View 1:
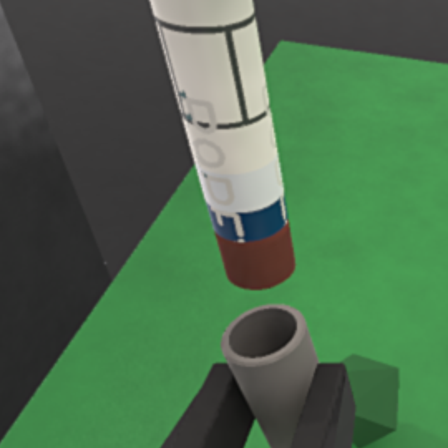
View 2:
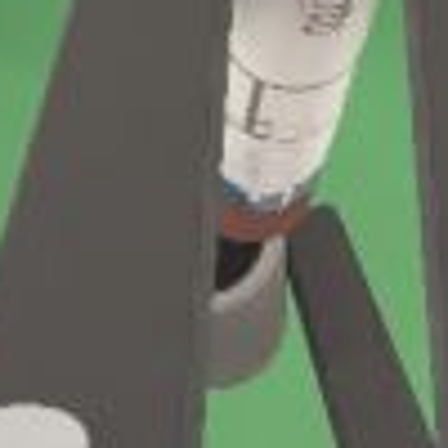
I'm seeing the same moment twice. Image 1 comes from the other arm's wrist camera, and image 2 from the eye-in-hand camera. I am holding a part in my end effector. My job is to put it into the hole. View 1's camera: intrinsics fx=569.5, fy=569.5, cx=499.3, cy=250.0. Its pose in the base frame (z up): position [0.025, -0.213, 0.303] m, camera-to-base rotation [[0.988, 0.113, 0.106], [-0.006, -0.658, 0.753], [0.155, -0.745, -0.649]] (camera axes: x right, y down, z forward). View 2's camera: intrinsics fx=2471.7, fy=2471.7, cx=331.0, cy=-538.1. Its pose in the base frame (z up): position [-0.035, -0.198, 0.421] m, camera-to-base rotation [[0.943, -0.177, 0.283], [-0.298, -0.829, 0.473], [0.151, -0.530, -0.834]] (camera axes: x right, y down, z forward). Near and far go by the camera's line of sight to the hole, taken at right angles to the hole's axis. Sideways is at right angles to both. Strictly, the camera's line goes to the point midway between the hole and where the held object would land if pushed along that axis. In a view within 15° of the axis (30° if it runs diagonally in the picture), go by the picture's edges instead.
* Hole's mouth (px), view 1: [263, 331]
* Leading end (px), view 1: [262, 272]
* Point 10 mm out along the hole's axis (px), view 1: [244, 286]
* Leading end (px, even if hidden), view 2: [250, 183]
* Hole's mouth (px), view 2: [200, 228]
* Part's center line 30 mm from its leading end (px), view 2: [286, 43]
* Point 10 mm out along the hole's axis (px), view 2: [194, 196]
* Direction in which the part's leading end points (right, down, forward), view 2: [-0.10, 0.53, 0.84]
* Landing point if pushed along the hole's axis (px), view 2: [255, 227]
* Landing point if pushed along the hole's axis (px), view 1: [287, 337]
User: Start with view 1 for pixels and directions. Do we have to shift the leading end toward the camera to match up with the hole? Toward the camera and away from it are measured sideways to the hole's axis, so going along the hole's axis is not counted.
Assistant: No
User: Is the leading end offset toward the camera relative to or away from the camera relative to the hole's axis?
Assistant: Toward
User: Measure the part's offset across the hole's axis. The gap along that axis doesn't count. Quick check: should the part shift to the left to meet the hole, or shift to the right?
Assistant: It should shift to the left.
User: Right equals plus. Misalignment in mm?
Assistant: 2.9 mm
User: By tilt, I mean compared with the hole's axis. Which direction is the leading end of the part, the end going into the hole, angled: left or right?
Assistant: left
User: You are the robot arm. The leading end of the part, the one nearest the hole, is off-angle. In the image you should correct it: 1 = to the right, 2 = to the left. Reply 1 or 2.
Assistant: 1
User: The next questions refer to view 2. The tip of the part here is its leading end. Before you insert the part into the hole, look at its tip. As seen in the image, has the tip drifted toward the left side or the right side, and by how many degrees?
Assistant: The left side, 6 degrees
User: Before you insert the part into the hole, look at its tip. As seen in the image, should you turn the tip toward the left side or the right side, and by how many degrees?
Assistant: The right side, 6 degrees
